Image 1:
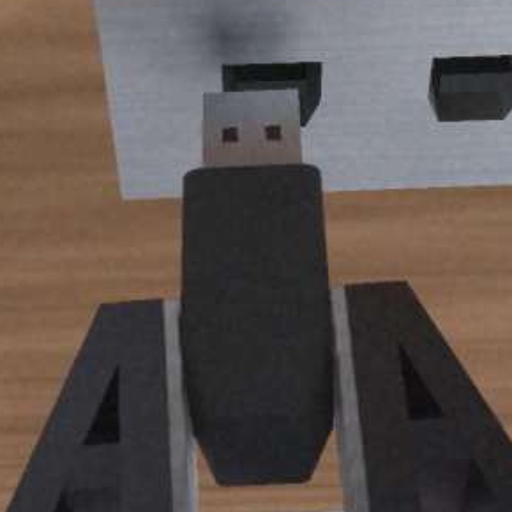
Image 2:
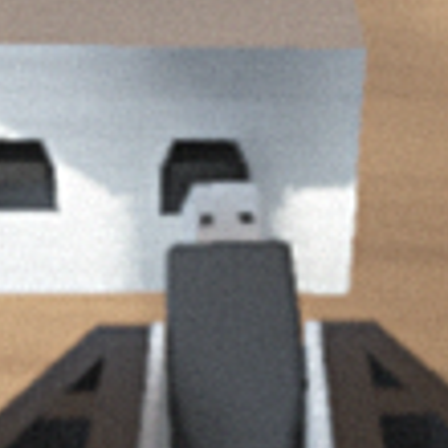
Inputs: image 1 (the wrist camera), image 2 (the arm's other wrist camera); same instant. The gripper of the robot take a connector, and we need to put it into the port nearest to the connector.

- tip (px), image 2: (225, 215)
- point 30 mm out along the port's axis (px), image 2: (204, 356)
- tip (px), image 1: (252, 123)
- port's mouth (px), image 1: (271, 96)

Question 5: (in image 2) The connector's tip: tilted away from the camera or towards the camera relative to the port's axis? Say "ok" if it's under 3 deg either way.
towards

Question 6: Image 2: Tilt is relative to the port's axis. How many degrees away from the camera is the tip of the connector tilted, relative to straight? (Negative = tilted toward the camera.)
-7°
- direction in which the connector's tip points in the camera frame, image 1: [-0.04, -0.79, 0.62]

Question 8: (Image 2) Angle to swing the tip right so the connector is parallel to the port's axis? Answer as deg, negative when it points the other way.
1

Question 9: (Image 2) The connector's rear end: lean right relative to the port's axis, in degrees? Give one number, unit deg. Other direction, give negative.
1
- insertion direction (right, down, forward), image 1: [-0.07, -0.85, 0.52]
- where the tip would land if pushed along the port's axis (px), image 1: (250, 85)

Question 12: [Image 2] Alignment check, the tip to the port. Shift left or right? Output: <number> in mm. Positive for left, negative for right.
2

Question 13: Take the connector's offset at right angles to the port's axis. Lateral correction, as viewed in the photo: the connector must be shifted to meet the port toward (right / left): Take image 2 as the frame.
Left
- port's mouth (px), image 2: (204, 178)
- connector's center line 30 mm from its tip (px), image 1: (259, 393)
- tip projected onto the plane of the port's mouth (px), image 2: (224, 192)
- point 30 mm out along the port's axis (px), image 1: (293, 379)

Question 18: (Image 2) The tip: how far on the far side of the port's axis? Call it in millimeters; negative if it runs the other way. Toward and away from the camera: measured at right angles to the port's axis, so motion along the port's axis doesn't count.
2

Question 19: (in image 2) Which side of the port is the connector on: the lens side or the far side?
the far side
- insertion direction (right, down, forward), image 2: [-0.02, -0.60, 0.80]
